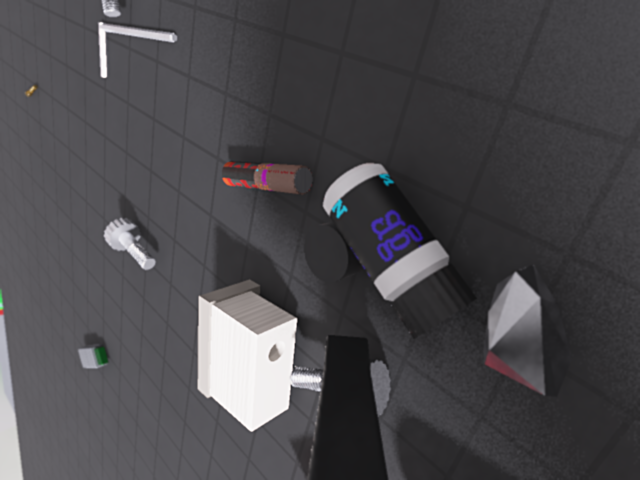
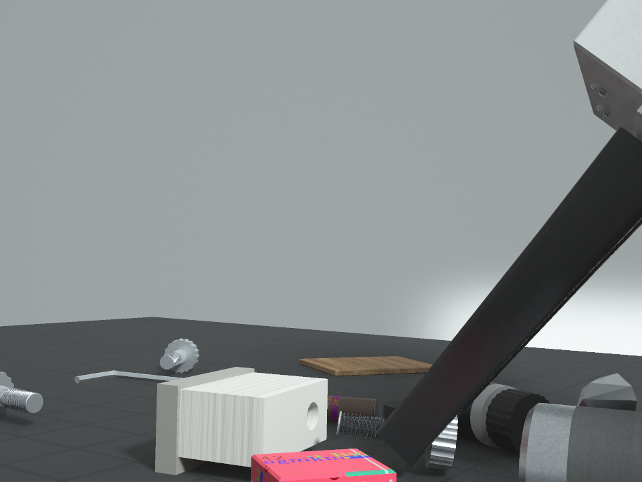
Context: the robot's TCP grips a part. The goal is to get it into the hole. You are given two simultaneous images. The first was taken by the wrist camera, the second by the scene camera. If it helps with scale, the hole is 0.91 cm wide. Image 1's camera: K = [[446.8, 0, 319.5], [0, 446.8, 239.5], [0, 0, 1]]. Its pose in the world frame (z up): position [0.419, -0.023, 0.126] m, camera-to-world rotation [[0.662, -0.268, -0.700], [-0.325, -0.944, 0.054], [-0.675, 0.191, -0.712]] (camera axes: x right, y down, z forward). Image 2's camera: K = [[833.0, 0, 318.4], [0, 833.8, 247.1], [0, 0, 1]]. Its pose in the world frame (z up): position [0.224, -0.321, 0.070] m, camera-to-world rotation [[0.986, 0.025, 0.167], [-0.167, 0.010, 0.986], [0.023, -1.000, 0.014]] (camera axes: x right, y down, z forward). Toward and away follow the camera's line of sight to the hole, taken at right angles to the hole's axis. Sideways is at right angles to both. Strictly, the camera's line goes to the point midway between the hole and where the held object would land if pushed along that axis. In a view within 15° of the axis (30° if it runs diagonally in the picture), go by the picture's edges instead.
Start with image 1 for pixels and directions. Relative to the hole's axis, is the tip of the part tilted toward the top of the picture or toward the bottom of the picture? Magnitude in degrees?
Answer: Down, 19°
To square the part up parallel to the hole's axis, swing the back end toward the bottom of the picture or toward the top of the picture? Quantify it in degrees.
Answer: Down, 19°
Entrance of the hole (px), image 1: (276, 351)
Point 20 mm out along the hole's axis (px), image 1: (312, 376)
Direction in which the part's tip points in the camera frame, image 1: [-0.79, 0.07, 0.60]
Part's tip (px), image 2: (338, 422)
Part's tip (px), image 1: (295, 376)
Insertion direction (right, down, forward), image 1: [-0.73, -0.31, 0.61]
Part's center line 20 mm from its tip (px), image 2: (400, 432)
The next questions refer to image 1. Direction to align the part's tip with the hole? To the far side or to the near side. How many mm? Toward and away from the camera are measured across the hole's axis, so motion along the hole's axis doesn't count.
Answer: Near side, 3.9 mm
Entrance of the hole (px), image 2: (312, 416)
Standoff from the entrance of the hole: 11.4 mm
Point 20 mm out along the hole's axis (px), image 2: (369, 422)
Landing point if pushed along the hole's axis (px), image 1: (276, 362)
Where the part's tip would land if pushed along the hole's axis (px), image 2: (305, 419)
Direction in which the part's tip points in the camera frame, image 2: [-0.99, -0.14, 0.07]
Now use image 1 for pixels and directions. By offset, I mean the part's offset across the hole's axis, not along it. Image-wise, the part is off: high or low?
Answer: Low
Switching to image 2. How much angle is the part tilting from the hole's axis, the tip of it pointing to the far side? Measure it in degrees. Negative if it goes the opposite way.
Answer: -22
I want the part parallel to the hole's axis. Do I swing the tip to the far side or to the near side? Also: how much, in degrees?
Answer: Far side, 22°
